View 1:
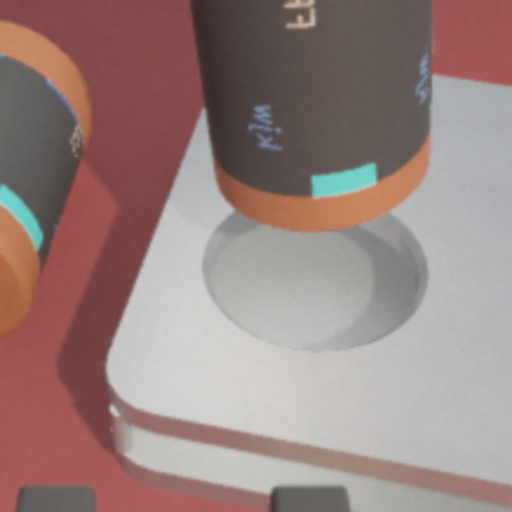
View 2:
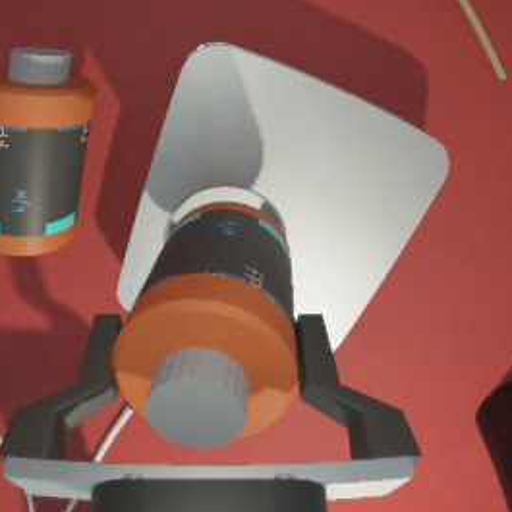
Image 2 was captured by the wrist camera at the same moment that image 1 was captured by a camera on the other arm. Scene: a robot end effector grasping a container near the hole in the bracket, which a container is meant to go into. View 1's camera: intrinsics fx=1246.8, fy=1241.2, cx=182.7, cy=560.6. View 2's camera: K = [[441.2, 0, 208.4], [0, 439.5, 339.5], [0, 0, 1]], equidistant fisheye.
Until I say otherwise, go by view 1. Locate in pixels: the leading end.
[321, 168]
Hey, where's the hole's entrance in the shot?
[314, 266]
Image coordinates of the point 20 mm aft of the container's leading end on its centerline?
[317, 95]
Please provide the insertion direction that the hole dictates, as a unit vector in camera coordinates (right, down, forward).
[0.00, 0.53, 0.85]
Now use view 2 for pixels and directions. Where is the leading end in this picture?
[228, 258]
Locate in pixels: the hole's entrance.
[225, 241]
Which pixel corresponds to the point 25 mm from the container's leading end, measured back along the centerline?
[221, 288]
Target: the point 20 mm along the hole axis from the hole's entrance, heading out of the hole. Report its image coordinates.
[226, 264]
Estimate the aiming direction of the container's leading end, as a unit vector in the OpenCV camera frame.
[0.13, -0.60, 0.79]
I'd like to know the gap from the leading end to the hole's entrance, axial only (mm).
26.1
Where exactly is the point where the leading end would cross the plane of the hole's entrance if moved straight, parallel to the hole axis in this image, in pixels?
[225, 229]
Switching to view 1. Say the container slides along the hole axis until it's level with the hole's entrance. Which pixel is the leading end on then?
[312, 248]
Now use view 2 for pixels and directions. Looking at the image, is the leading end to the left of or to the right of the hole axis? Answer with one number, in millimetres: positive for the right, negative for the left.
0.8
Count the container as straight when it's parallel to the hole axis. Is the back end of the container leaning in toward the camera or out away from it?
toward
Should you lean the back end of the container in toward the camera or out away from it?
away
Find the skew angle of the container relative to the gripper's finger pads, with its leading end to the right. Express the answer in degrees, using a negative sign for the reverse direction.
7
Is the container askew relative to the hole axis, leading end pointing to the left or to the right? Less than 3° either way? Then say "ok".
right
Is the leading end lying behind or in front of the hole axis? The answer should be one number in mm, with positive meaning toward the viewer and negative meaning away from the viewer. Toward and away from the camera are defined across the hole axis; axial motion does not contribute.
6.6
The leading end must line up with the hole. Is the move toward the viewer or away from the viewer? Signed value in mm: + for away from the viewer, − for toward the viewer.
6.6
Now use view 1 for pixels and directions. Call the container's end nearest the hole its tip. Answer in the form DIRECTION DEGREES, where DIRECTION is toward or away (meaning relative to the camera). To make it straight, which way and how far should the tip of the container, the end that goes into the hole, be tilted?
away 3
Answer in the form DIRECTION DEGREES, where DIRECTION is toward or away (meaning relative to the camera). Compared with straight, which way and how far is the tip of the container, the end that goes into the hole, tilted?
toward 3
